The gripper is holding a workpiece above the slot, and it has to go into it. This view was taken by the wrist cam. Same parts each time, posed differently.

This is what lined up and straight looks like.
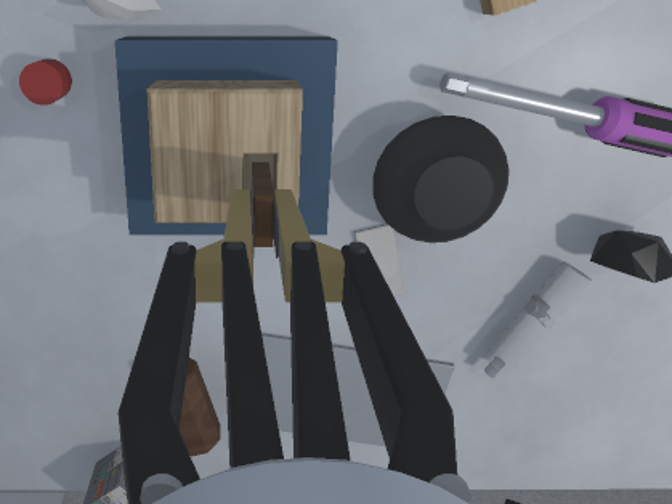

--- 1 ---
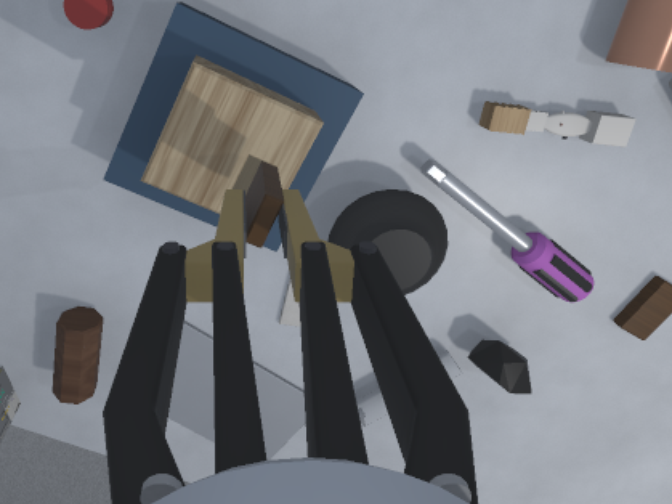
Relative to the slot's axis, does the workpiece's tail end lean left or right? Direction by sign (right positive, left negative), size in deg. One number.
-1

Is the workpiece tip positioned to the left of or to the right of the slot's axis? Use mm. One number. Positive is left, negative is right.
-4

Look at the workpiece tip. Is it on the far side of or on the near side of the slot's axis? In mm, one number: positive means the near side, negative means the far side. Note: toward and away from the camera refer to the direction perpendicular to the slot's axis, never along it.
6

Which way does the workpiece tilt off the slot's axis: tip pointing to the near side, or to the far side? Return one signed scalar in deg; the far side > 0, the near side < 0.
1
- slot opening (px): [250, 186]

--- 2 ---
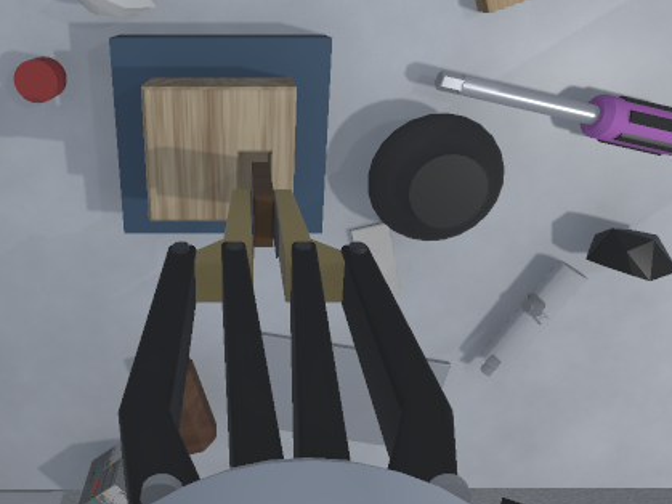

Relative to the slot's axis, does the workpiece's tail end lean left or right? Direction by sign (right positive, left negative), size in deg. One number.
0

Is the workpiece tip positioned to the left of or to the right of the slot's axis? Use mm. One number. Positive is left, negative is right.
-2

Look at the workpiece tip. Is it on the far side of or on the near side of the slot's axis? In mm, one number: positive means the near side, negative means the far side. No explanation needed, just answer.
-1

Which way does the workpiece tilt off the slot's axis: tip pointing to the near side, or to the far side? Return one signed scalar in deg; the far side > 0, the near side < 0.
0
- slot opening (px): [254, 181]

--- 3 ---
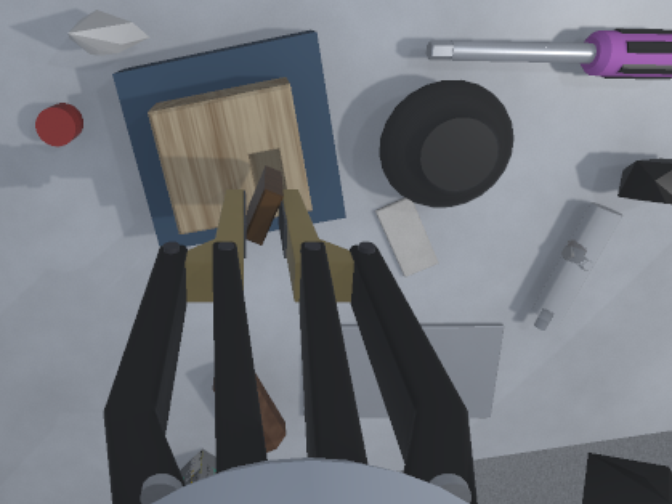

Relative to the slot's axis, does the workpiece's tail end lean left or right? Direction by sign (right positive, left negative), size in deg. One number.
-2

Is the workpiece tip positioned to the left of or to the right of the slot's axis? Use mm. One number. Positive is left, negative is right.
2

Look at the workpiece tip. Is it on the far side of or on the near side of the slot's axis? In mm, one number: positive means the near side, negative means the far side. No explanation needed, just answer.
0

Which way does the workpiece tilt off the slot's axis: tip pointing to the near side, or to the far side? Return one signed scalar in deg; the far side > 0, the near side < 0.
5
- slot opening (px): [268, 179]

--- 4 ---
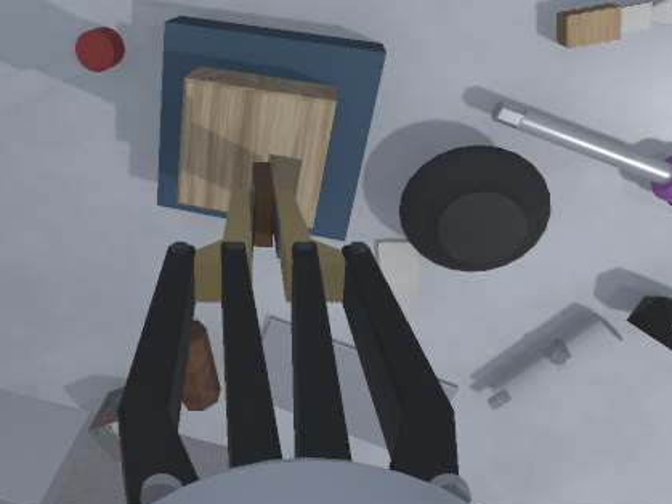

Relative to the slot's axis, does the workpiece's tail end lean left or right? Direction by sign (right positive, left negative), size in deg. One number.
9

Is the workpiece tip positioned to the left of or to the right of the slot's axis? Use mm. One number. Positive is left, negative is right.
8

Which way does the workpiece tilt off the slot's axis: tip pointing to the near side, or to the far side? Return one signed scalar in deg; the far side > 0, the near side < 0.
8
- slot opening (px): [280, 185]

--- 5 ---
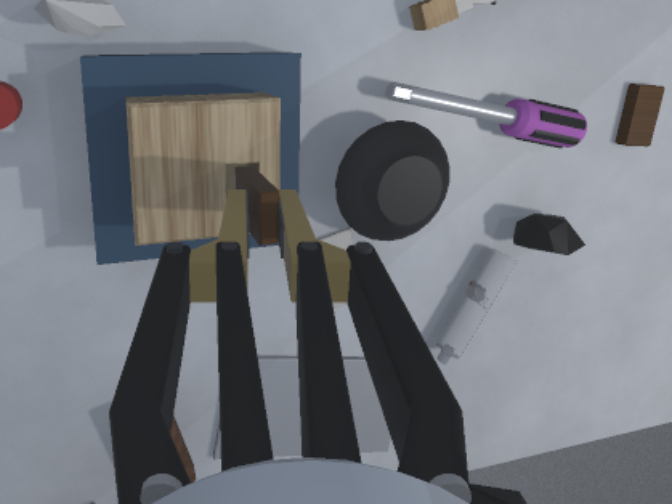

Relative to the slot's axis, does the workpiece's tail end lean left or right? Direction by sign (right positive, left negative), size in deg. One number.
0

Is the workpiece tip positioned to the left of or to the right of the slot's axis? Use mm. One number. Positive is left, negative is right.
0

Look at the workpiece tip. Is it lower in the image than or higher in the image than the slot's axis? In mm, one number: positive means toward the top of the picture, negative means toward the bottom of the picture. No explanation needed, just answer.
3

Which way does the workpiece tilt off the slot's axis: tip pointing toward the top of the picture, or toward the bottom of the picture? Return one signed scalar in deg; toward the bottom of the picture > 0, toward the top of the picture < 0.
0
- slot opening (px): [242, 194]

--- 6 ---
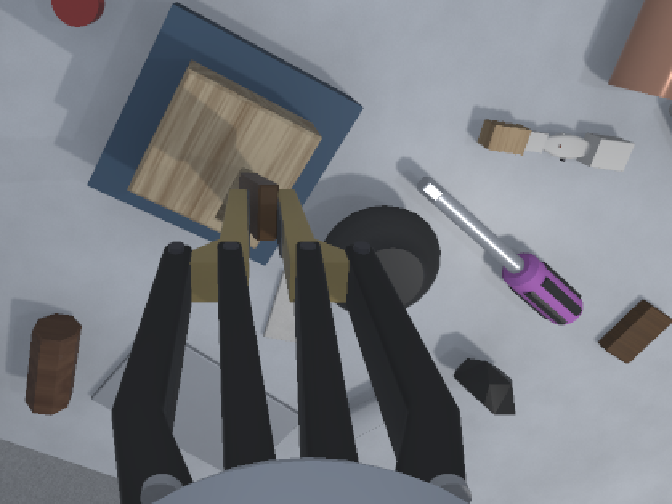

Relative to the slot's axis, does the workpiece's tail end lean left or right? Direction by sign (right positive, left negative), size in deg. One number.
10

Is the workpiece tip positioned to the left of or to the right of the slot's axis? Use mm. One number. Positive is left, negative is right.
-2

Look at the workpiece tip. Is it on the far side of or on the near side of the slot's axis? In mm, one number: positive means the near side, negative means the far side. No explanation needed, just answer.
3

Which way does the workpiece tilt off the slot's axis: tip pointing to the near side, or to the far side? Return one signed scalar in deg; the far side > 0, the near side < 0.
14
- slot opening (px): [242, 200]

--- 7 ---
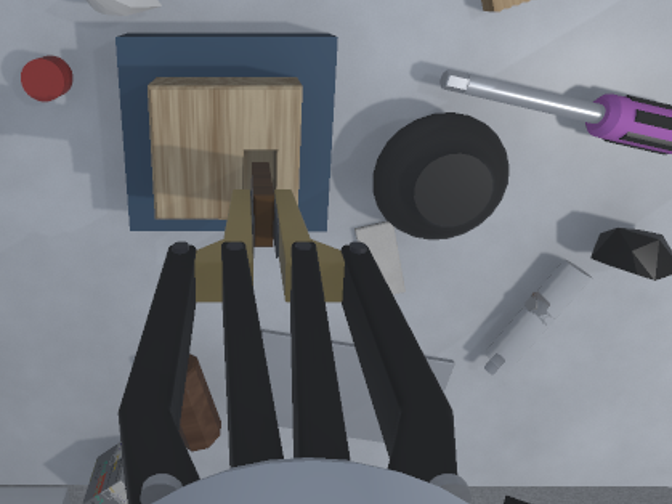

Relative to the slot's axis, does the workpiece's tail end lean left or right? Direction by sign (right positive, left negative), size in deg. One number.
0

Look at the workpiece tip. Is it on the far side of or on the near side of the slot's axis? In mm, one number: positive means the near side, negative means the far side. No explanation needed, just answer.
-1

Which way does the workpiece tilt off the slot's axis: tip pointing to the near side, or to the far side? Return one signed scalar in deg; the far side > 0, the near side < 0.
0
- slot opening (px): [259, 180]
